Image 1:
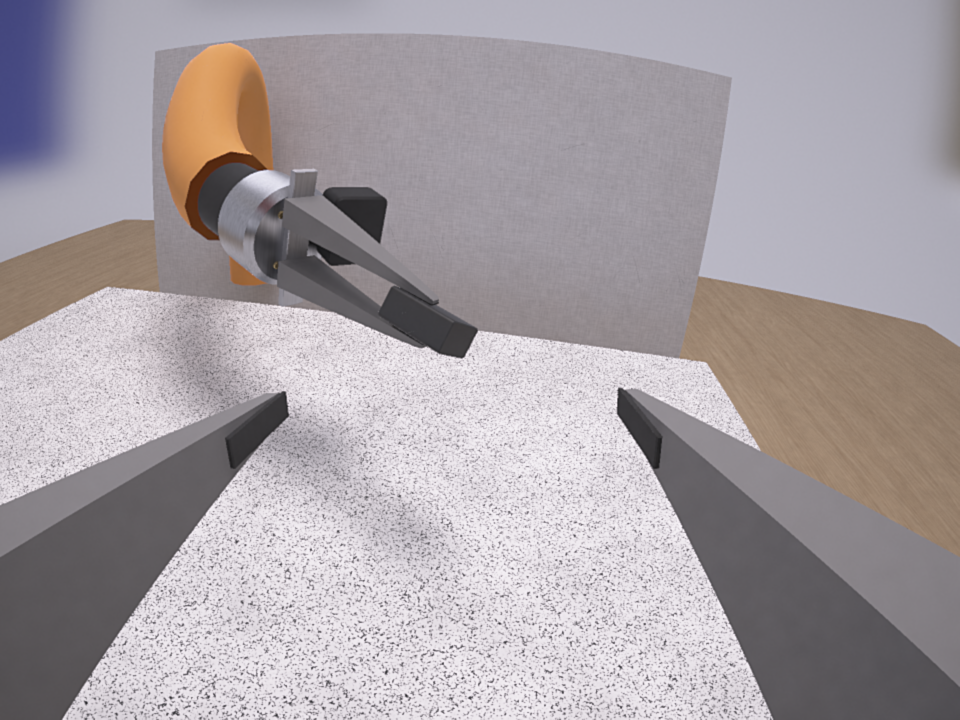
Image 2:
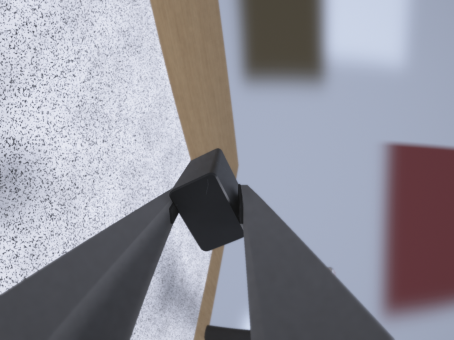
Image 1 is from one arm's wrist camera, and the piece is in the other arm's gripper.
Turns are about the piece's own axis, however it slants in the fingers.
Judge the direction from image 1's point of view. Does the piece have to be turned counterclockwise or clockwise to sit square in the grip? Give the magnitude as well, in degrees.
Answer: 25° counterclockwise

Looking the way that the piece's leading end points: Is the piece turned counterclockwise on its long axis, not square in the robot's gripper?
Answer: Yes

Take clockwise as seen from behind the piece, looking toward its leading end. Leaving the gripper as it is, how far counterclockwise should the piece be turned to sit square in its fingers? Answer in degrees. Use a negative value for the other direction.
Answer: -25

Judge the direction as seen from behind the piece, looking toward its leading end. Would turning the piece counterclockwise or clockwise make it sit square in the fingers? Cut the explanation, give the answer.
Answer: Clockwise
